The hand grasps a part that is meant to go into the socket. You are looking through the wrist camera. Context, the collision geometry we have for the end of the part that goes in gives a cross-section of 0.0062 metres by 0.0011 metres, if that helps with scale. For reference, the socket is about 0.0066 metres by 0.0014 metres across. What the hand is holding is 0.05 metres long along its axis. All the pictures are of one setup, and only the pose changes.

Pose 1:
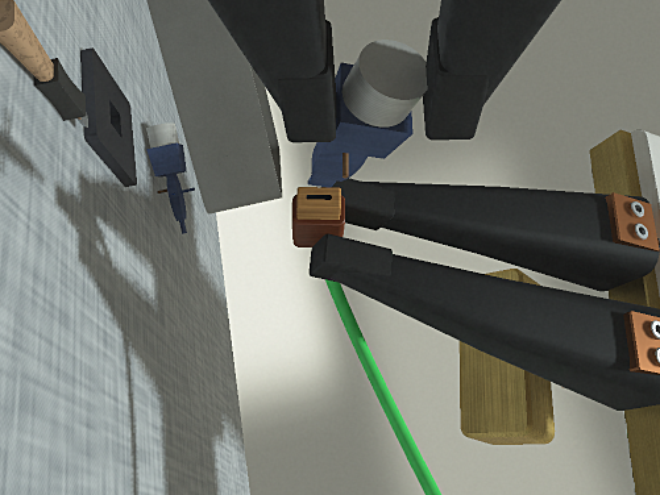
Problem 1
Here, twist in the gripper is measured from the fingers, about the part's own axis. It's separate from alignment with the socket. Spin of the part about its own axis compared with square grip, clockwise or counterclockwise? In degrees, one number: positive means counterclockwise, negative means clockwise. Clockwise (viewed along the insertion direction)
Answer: 0

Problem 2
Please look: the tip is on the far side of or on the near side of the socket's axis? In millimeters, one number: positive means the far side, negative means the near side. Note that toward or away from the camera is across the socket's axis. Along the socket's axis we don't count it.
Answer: 0.0

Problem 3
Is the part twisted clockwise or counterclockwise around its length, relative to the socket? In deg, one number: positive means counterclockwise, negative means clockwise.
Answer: 0

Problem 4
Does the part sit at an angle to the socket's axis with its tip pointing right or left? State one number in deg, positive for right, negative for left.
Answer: -15

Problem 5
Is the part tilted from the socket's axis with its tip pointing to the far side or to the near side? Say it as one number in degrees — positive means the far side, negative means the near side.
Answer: 1

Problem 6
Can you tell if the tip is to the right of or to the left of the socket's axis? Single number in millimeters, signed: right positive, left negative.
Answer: 0.0

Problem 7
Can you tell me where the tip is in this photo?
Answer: [319, 184]

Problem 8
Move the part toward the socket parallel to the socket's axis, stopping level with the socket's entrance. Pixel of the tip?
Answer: [319, 197]

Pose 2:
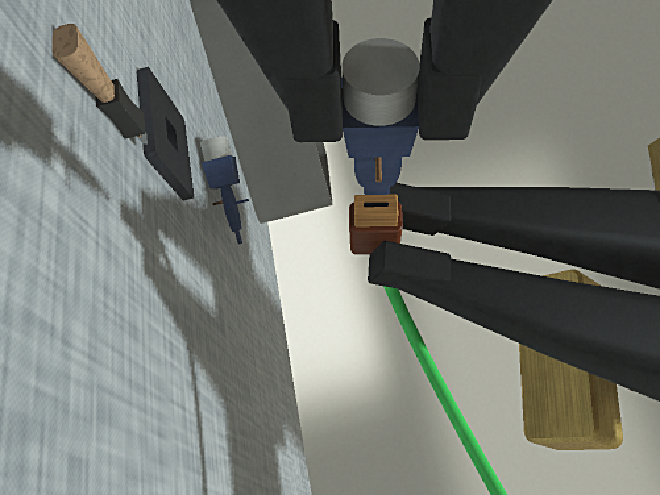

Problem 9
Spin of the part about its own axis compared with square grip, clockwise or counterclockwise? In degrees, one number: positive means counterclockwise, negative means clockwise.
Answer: 0

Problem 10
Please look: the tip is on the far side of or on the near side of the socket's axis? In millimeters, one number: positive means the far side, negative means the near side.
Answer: 0.0

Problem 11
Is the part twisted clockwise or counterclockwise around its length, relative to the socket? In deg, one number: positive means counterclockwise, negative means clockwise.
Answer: 0

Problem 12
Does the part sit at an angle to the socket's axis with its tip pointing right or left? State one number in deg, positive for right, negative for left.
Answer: 0

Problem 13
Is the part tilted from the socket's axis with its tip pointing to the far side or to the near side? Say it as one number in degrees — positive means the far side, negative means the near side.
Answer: 0

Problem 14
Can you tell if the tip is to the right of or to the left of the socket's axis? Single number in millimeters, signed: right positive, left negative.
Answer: 0.0

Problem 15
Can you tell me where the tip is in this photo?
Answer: [376, 192]

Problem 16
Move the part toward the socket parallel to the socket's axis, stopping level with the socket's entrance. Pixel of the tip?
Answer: [376, 204]

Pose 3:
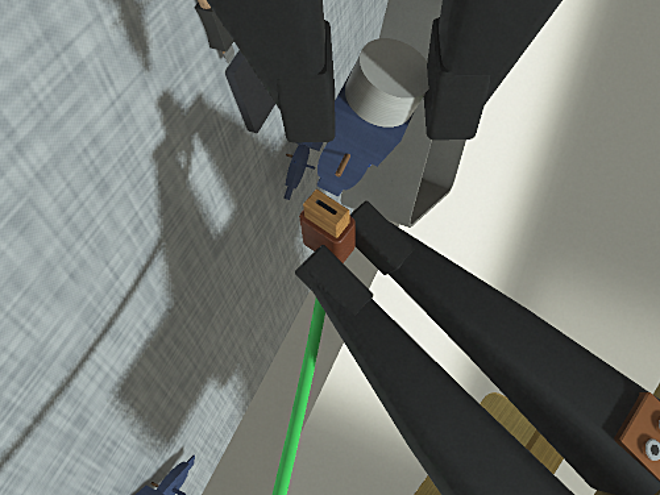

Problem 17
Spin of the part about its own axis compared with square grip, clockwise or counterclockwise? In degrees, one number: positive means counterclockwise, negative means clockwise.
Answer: -23

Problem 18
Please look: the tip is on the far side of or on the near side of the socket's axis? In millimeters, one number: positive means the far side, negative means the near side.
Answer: -1.5

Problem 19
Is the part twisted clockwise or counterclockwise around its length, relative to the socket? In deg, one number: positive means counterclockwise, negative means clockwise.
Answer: 13

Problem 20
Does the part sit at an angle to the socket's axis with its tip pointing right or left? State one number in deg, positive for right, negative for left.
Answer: -16

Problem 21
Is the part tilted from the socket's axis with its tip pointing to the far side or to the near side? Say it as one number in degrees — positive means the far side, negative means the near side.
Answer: 3

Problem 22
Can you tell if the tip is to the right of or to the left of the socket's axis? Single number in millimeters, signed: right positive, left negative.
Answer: 0.7

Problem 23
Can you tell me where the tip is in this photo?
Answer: [328, 189]

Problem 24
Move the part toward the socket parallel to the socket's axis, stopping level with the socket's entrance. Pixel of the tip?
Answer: [329, 211]

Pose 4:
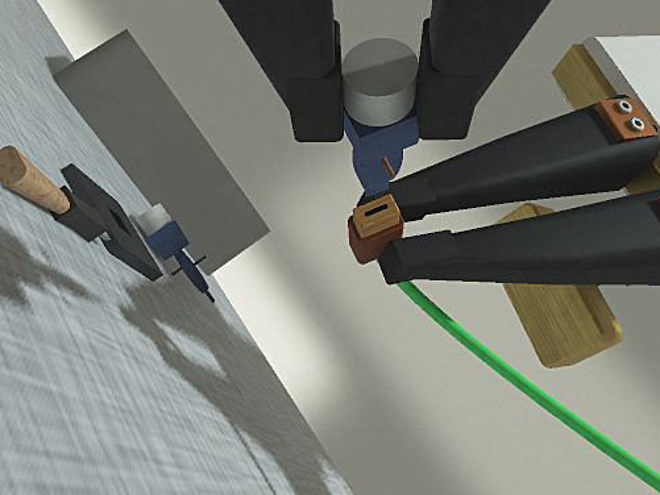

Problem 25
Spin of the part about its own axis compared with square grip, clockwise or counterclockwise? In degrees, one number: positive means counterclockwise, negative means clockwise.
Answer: 23

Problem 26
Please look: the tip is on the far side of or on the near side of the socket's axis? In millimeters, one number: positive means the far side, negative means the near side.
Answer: 0.0

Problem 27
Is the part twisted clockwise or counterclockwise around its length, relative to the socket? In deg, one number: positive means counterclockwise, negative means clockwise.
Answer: 0

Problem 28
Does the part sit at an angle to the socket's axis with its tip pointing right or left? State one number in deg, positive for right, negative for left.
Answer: 0

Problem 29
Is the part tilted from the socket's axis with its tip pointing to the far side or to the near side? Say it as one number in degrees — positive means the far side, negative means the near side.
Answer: 0

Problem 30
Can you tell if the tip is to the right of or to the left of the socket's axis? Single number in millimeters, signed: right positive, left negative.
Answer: 0.0

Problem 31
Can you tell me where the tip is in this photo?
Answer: [376, 191]

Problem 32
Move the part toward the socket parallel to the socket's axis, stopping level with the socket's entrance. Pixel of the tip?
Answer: [376, 210]

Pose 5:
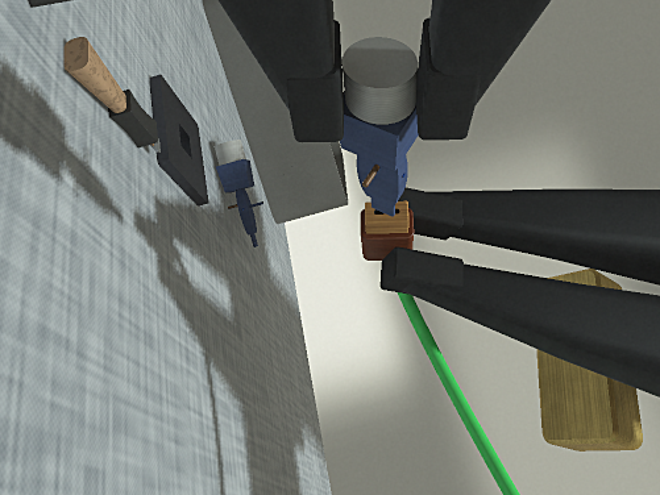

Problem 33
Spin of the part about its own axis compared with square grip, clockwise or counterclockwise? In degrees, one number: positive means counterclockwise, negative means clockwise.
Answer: -30

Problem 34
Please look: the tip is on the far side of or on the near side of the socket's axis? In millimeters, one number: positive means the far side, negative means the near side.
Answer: -3.1

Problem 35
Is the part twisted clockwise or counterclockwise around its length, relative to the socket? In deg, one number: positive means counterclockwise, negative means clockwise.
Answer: -30

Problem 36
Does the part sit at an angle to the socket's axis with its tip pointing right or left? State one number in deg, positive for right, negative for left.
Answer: 0

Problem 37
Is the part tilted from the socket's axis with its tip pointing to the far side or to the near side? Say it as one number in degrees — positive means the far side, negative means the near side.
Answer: -8

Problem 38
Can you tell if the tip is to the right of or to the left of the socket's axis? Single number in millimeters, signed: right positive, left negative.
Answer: -0.9

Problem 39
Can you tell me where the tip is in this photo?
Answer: [383, 210]

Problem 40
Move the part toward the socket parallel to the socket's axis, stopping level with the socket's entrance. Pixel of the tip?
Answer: [383, 222]

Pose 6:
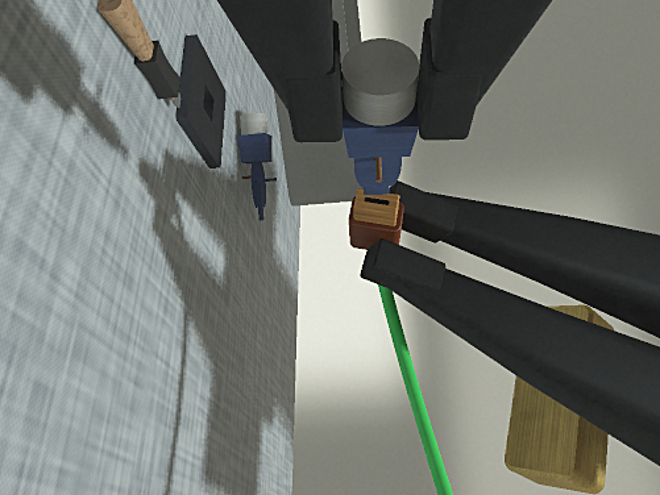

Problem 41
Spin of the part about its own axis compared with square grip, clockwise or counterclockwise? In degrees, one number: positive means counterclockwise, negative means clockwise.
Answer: 1

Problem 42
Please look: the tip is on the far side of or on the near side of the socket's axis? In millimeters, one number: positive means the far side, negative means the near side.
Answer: -1.3

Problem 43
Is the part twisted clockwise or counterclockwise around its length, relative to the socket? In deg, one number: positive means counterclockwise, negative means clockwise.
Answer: 12

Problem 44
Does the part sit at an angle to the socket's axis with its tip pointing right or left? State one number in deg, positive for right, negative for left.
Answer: 0

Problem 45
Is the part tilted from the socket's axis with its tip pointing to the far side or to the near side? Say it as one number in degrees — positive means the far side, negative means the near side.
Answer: 0

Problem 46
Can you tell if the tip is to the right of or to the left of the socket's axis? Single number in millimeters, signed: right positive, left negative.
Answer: -0.2

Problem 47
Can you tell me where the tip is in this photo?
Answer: [376, 192]

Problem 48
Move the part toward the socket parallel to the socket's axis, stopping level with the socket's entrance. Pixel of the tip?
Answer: [375, 205]
